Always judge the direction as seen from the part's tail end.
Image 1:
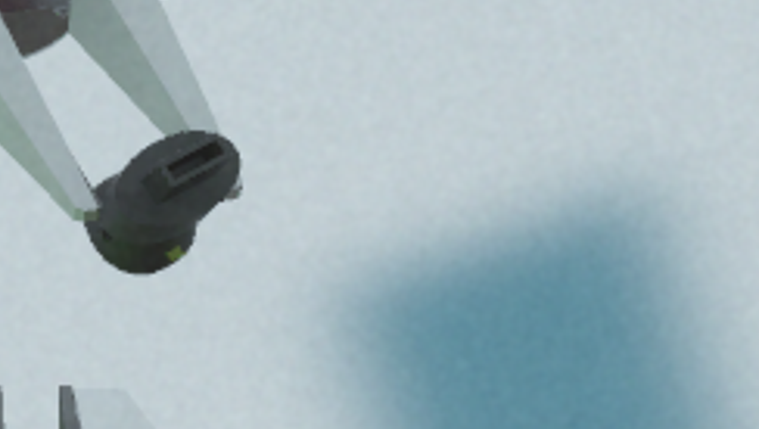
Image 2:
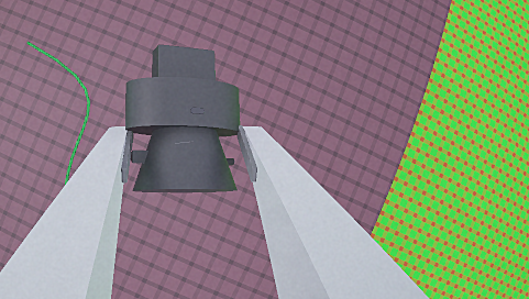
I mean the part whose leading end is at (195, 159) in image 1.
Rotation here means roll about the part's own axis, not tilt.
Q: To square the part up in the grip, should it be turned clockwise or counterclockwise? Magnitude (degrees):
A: Counterclockwise, 18.4 degrees
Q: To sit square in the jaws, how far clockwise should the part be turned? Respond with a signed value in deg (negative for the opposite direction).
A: -18.4
